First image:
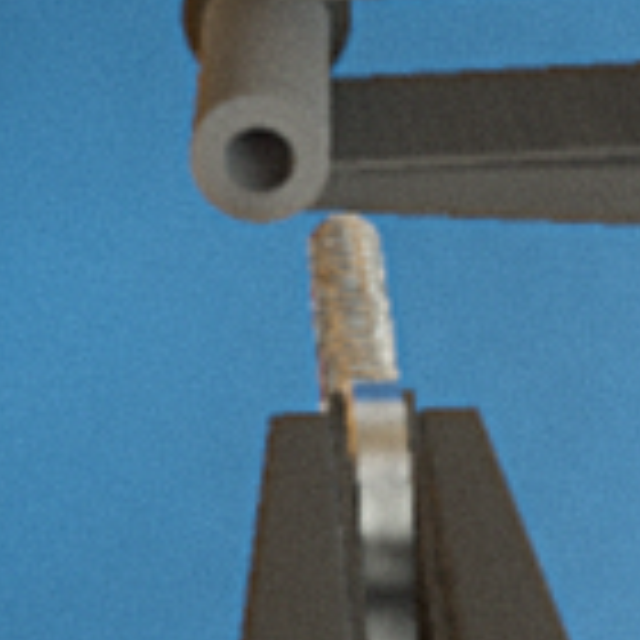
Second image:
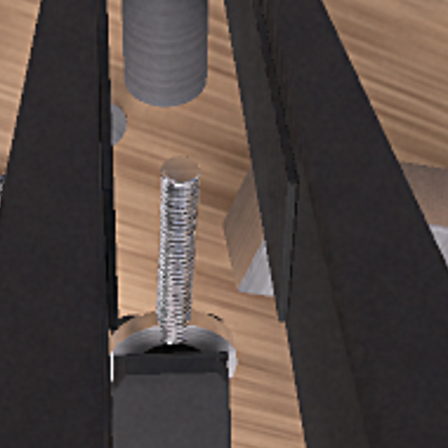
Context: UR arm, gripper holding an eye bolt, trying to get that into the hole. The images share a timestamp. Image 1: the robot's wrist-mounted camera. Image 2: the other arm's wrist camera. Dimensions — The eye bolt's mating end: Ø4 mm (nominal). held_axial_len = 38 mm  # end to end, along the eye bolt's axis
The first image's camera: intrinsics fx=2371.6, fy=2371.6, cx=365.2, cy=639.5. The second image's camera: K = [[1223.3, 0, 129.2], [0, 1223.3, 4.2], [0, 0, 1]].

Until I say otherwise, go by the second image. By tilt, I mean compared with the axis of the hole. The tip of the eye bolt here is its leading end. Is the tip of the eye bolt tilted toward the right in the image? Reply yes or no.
yes
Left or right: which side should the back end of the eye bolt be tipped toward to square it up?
Right
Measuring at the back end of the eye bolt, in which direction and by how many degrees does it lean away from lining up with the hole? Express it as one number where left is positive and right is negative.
+2°
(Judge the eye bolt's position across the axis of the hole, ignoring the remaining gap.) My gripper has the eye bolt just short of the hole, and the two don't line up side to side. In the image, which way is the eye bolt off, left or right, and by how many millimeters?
Right, 2 mm
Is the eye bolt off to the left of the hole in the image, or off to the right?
It's off to the right.
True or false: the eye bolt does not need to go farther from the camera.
False
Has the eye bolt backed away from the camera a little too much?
No
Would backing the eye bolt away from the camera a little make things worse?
No
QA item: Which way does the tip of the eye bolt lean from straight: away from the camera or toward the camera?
The tip leans 3° away from the camera.
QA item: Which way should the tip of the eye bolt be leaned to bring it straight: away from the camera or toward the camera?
The tip should be leaned 3° toward the camera.
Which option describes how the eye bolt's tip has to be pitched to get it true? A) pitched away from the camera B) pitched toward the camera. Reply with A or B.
B
